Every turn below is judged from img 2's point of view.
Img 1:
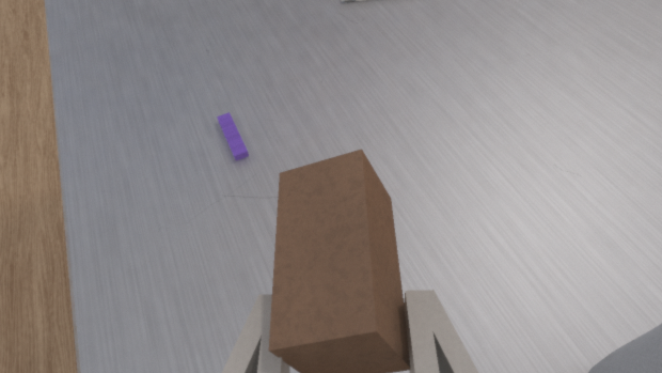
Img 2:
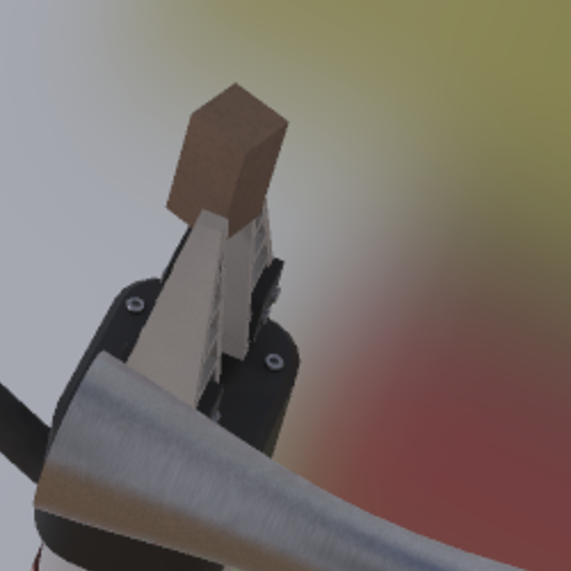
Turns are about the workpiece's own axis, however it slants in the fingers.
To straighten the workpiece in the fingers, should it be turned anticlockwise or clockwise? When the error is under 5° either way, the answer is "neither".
anticlockwise
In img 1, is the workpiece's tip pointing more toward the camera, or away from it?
away
